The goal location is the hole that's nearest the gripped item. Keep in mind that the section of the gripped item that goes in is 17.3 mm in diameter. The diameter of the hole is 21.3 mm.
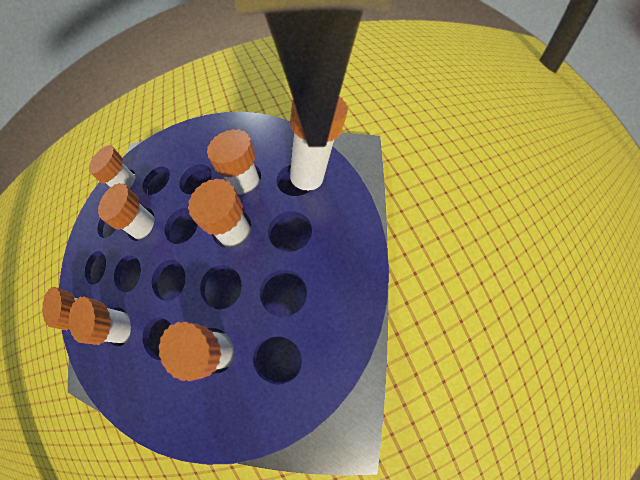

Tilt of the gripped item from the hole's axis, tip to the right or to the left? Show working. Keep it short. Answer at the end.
Tip at (306, 177)
20 mm back along its center line: (311, 152)
If it were straight, that would be at (304, 152)
The difference has a component of 6.8 px to the right
At about 2.18 px/mm, that's 6.8 / 2.18 = 3.1 mm
Its top leans asin(3.1 / 20) = 9° that way, so its tip points to the left
Final answer: left
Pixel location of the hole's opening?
(296, 179)
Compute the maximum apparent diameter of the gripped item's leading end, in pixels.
30 px
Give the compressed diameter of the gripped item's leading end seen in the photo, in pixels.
23 px
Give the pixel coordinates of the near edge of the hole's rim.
(298, 195)
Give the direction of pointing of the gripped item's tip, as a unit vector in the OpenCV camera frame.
[-0.15, 0.39, 0.91]
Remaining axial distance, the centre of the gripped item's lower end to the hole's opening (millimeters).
1.4 mm
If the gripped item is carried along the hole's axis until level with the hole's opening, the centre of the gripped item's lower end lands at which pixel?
(306, 179)
